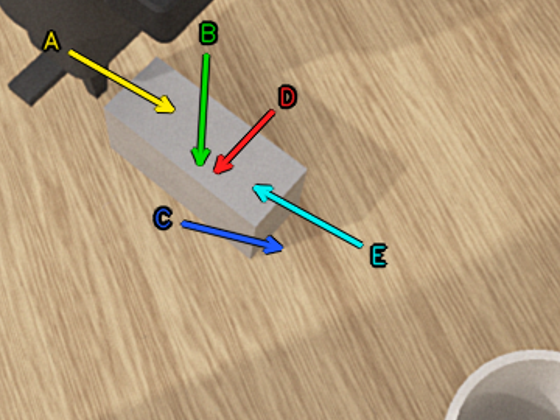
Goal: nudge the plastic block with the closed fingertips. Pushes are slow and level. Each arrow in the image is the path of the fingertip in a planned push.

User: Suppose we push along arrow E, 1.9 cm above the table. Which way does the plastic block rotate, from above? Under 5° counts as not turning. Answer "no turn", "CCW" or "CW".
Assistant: no turn
